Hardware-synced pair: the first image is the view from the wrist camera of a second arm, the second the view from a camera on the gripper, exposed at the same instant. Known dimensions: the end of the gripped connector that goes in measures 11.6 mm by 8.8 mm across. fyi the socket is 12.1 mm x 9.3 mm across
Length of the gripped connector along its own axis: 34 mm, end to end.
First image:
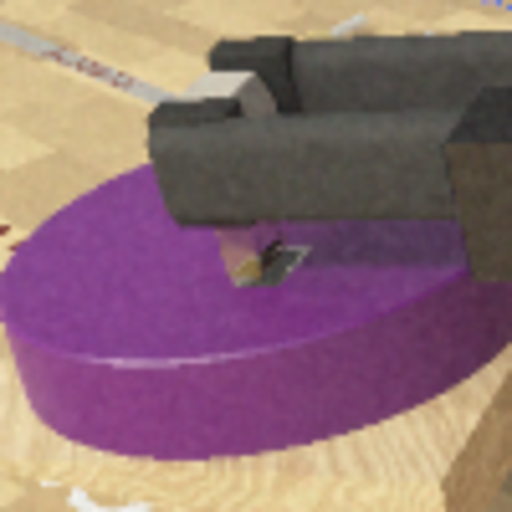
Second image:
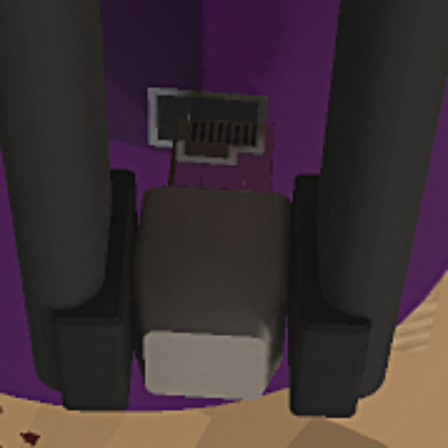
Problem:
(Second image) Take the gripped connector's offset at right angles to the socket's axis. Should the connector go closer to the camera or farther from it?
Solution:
Closer

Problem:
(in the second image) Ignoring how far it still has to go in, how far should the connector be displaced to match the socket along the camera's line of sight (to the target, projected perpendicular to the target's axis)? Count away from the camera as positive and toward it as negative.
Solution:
-0.9 mm

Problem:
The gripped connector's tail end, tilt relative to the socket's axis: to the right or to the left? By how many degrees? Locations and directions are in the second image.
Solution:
1° right

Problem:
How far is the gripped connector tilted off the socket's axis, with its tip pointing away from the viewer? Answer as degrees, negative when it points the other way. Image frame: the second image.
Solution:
1

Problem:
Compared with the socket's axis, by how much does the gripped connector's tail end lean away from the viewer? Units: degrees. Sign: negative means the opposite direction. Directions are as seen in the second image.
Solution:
-1
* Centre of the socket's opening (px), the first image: [271, 267]
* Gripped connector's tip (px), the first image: [258, 262]
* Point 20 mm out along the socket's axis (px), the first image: [247, 166]
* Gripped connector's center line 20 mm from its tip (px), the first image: [233, 161]
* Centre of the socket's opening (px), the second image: [207, 121]
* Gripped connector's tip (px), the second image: [224, 141]
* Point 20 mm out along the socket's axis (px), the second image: [189, 241]
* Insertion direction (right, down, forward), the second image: [0.09, -0.77, 0.63]
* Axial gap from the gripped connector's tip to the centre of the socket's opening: 2.2 mm
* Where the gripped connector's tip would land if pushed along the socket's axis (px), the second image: [226, 129]
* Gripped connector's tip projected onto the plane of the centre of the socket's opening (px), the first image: [261, 273]
